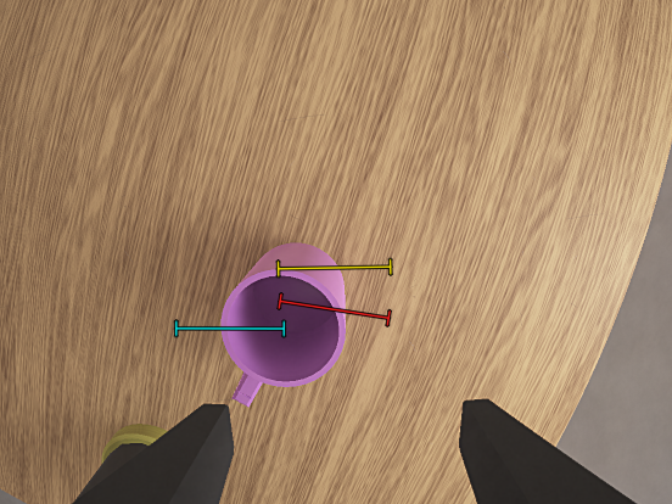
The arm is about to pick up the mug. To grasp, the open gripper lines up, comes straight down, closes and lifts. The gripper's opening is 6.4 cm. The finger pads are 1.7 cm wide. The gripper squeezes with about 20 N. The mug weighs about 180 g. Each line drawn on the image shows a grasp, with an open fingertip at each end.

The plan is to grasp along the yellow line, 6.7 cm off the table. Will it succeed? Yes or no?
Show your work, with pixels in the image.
Open fingertips: (278, 268) and (390, 266)
Way in: a finger hits the mug at (270, 276).
Answer: No
